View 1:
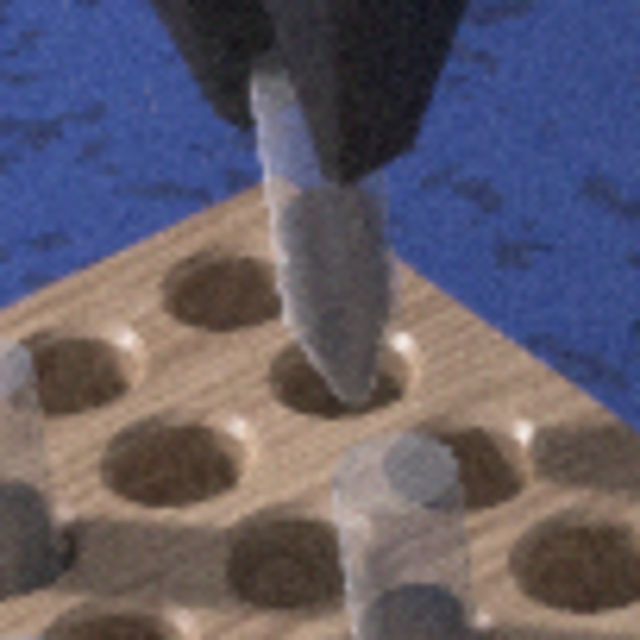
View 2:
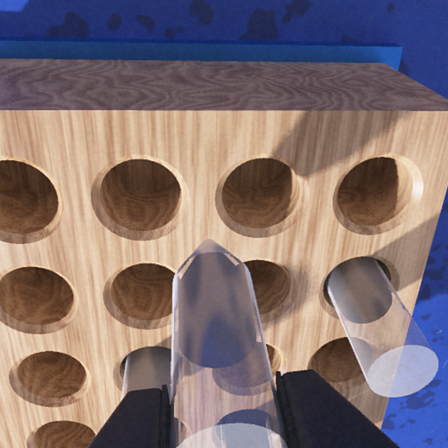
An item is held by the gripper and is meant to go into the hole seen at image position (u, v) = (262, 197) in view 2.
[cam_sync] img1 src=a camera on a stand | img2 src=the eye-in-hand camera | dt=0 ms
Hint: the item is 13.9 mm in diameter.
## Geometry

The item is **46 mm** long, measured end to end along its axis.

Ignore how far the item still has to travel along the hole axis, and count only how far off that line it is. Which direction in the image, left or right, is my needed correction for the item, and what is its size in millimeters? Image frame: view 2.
Right, 12.7 mm
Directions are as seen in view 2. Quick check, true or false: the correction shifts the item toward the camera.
True
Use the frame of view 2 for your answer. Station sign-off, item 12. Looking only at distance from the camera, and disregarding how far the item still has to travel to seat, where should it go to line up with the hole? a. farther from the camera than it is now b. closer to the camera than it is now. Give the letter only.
b
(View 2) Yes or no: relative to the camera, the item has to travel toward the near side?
Yes
